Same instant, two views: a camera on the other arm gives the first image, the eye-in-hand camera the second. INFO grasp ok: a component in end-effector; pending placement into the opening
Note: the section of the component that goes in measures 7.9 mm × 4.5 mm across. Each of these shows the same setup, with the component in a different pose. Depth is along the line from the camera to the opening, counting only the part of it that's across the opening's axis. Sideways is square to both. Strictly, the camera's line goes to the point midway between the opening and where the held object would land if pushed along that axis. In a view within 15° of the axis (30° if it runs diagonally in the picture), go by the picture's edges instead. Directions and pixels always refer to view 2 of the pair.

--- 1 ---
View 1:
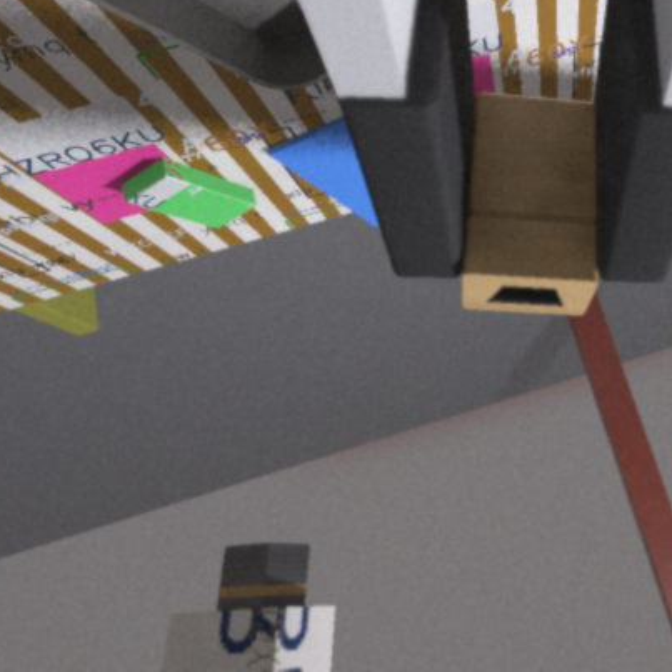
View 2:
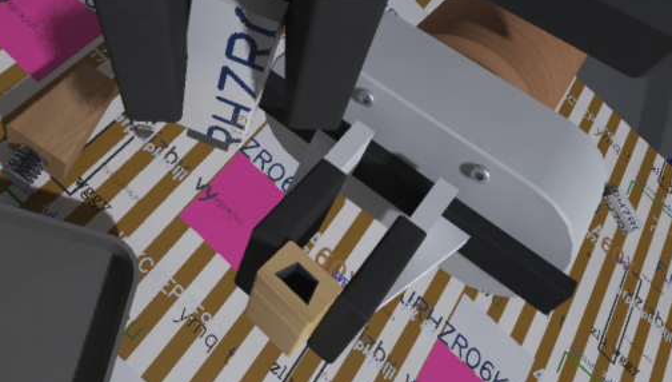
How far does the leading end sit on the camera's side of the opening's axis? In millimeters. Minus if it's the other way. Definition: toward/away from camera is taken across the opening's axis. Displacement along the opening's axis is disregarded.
-9.8
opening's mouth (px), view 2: [299, 280]

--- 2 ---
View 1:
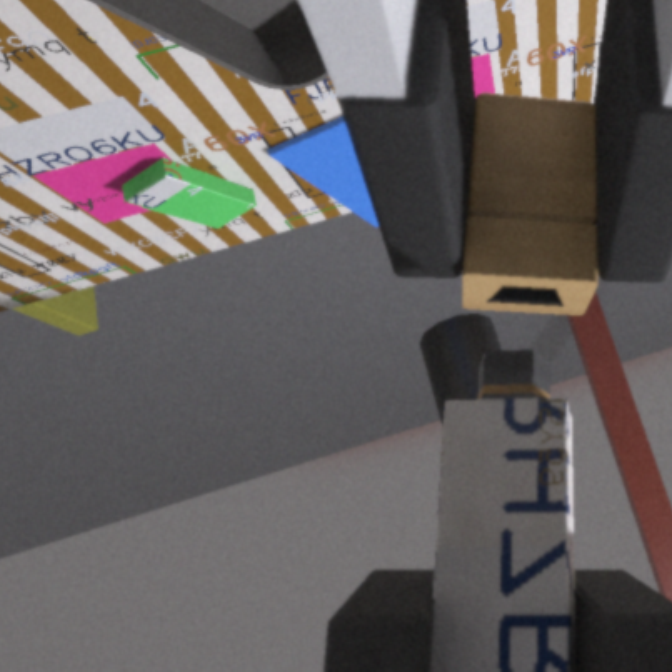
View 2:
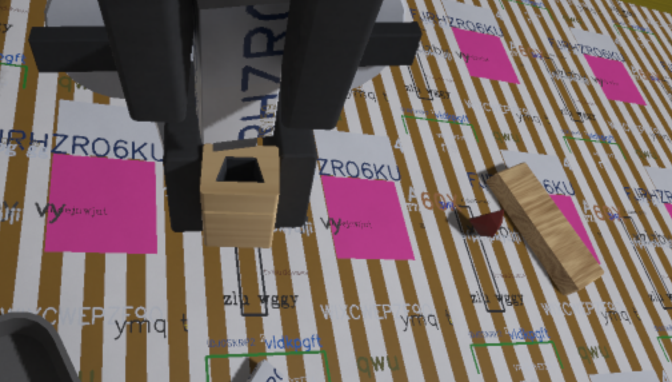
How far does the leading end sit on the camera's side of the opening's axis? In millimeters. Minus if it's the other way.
-1.5
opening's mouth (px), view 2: [240, 169]

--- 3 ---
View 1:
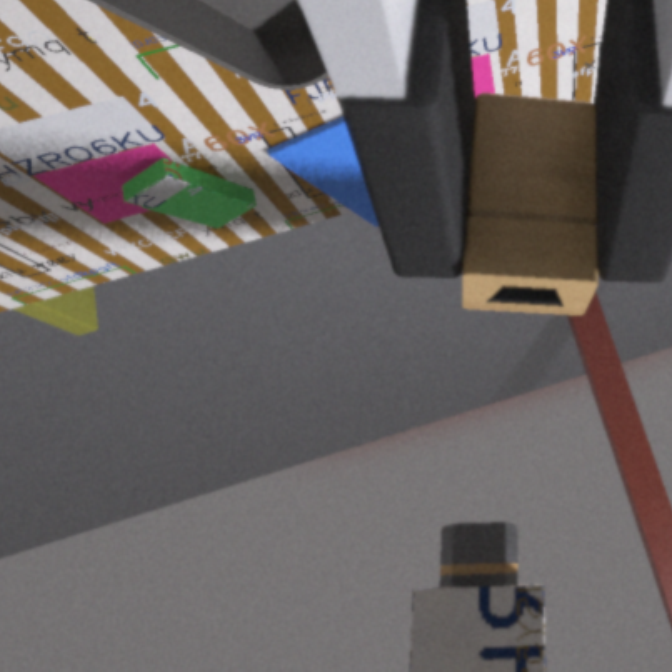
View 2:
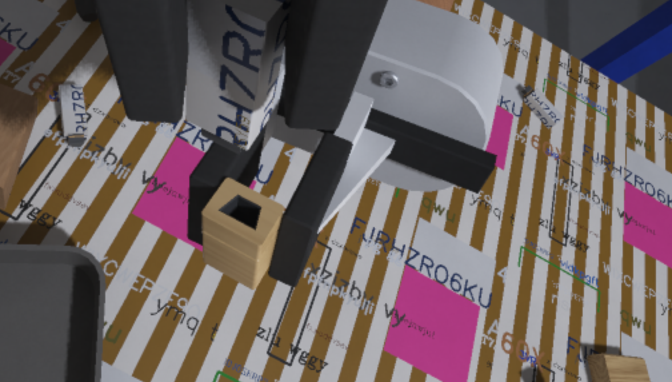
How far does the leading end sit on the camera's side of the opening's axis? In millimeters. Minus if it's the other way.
-0.8
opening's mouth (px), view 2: [243, 210]

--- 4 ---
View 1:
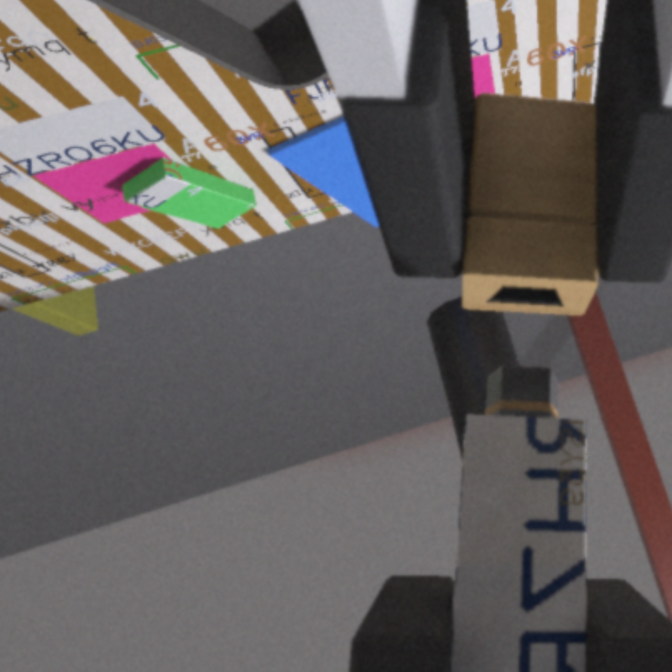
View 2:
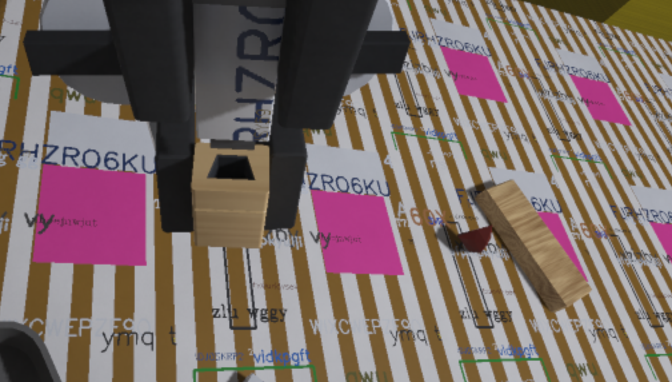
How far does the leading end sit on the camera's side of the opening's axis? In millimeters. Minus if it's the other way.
0.0
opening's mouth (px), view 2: [231, 166]

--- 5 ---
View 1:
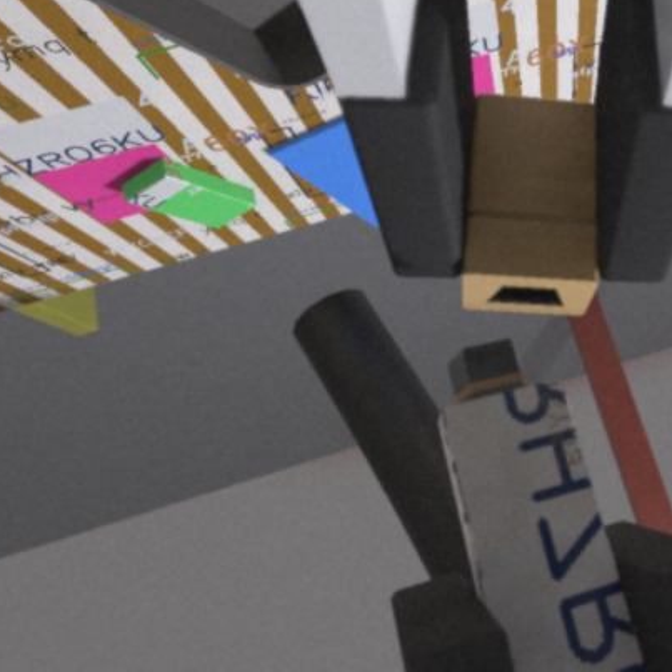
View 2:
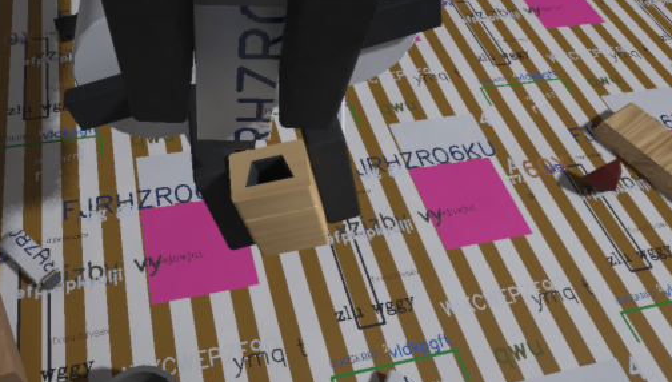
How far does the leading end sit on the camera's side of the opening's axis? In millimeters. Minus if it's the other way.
-4.0
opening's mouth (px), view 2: [268, 169]

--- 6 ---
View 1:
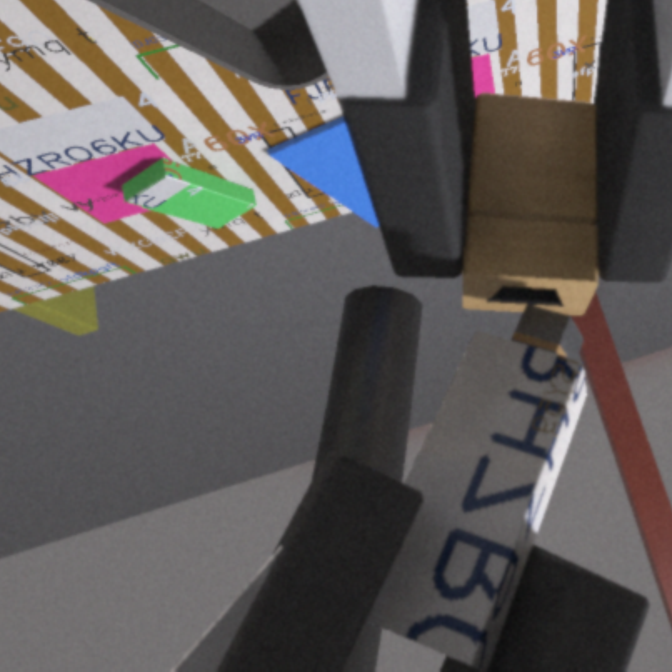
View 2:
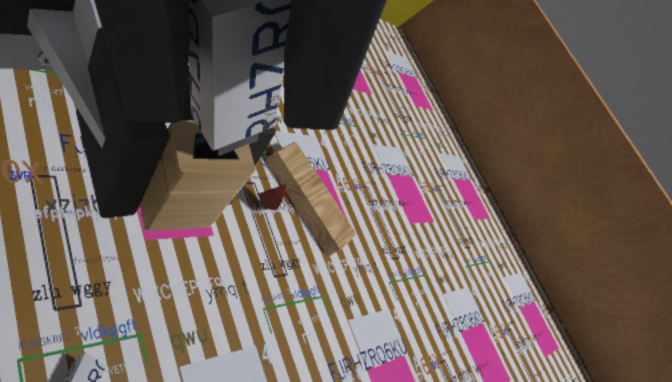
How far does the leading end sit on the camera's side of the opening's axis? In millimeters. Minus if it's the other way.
-1.6
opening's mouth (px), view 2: [213, 146]
